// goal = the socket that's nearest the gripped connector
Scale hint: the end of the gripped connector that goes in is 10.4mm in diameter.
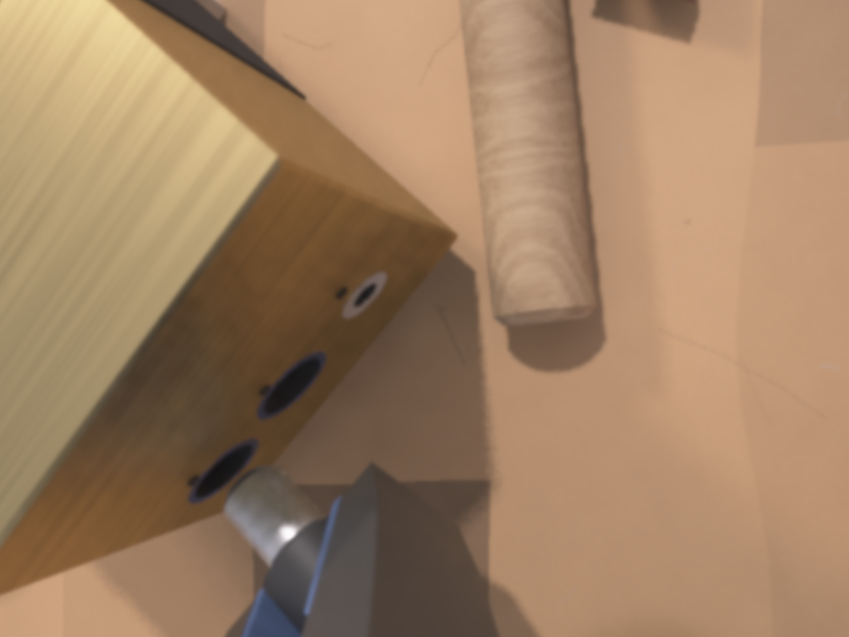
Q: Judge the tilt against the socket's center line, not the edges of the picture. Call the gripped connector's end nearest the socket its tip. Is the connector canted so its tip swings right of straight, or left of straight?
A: Right
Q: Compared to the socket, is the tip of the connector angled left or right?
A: Right.
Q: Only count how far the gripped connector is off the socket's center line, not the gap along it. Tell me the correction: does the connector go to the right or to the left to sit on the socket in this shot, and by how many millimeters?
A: To the left, 1.0 millimeters
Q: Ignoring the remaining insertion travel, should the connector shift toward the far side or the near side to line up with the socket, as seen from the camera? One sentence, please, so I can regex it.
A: It should shift toward the far side.
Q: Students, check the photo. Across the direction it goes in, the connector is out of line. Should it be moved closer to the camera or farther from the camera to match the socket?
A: Farther
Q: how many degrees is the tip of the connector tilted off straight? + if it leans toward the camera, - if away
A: -8°
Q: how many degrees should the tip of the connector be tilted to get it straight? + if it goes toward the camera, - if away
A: +8°
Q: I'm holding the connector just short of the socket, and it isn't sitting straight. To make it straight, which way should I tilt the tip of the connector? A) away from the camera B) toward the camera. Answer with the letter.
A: B
